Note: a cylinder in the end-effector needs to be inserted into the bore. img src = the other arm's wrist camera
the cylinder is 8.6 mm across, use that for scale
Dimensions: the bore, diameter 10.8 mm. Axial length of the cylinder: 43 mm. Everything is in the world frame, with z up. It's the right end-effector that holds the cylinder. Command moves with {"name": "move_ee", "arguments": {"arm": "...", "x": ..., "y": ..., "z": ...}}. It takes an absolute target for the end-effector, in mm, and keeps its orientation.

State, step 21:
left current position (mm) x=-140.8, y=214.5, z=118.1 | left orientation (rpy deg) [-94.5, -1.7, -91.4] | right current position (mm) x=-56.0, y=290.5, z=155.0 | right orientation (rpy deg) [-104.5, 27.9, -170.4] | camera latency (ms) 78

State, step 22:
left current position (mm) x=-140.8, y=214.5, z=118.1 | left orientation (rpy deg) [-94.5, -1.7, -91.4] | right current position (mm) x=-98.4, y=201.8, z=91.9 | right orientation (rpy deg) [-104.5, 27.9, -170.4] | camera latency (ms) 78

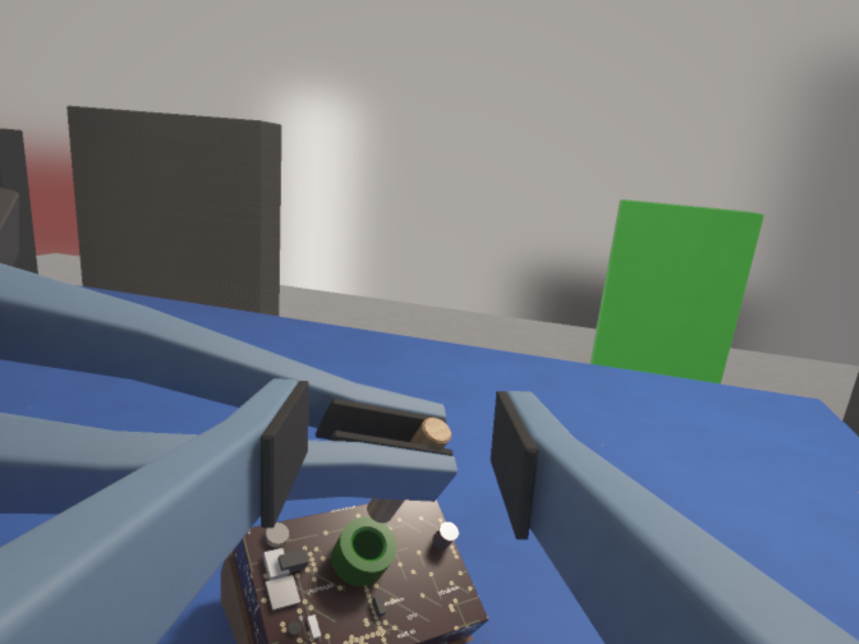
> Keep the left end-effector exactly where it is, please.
{"name": "move_ee", "arguments": {"arm": "left", "x": -140.8, "y": 214.5, "z": 118.1}}
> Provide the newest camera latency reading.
78 ms
